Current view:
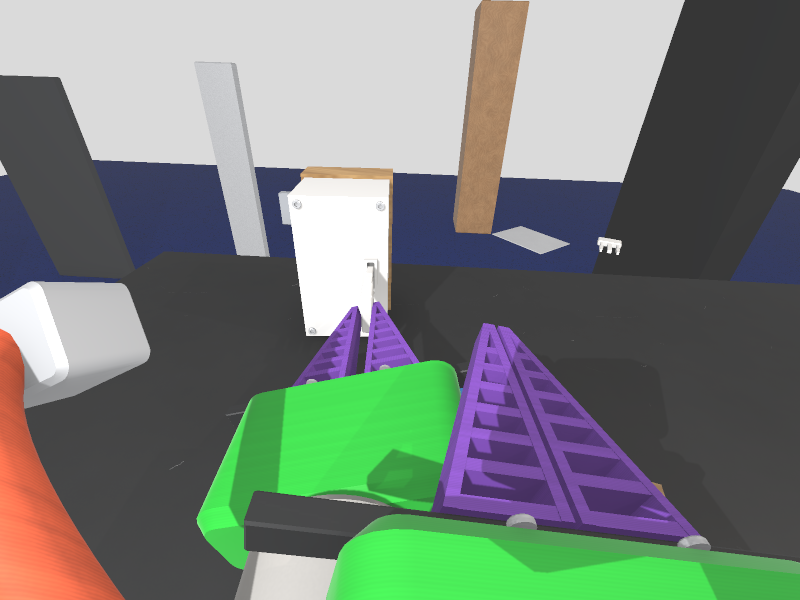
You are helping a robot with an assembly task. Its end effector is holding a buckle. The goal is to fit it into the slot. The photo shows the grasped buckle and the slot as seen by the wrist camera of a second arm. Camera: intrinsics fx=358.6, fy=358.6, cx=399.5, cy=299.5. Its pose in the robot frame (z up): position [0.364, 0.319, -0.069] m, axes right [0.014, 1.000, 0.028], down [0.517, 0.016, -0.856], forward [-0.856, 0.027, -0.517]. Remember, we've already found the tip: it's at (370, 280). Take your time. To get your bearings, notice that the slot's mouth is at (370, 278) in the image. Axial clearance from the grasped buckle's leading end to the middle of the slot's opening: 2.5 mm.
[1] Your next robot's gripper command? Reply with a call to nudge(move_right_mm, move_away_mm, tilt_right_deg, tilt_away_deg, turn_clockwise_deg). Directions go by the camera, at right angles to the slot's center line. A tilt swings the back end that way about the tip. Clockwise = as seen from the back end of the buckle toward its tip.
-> nudge(0.0, 0.0, 0, -2, 0)
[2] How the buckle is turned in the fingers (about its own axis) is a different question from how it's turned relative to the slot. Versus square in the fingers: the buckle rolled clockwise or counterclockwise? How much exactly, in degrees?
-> 15° clockwise
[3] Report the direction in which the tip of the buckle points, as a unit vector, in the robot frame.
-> [-1.00, 0.00, 0.03]
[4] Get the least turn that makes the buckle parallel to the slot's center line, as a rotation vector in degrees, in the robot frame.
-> [0, -2, 0]
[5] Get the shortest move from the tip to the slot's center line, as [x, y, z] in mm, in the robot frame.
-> [0.0, 0.0, 0.0]
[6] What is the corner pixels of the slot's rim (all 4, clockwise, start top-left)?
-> (366, 262), (374, 262), (374, 293), (367, 293)
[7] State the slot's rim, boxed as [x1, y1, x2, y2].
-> [366, 262, 374, 293]
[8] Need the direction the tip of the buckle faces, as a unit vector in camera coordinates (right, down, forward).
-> [-0.01, -0.54, 0.84]
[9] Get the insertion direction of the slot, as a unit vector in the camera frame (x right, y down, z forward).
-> [-0.01, -0.52, 0.86]
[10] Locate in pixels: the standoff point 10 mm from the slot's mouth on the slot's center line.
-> (370, 285)
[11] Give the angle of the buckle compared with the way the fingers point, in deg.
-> 1
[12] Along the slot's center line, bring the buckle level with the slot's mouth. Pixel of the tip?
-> (370, 278)
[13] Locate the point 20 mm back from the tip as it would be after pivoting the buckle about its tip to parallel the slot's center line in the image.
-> (369, 293)
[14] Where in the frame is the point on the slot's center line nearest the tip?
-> (370, 280)
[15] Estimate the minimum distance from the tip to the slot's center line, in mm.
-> 0.0
